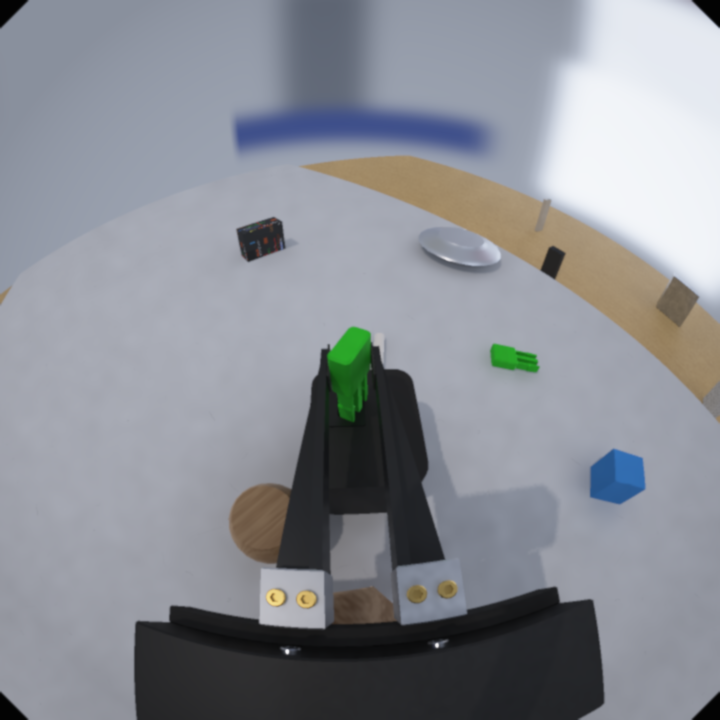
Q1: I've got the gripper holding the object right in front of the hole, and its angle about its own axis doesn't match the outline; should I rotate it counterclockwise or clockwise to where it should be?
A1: Rotate it 29° counterclockwise.
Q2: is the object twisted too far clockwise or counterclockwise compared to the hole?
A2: clockwise
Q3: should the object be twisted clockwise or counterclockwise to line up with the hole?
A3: counterclockwise
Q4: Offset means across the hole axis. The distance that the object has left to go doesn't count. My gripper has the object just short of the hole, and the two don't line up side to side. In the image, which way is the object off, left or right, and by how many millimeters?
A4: Right, 4.0 mm
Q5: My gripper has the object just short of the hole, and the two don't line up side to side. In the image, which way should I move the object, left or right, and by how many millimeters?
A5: Left, 4.0 mm
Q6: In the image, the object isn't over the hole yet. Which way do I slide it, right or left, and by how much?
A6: Left, 4.0 mm
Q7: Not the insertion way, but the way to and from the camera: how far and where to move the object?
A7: 4.1 mm farther from the camera
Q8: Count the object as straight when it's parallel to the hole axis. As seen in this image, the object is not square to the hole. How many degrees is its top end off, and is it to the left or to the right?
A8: 2 degrees, to the left
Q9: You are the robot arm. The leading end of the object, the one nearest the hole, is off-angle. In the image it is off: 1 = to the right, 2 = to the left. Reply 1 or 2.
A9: 1
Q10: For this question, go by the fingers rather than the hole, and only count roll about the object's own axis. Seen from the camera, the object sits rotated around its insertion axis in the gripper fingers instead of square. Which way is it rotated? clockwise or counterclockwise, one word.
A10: clockwise
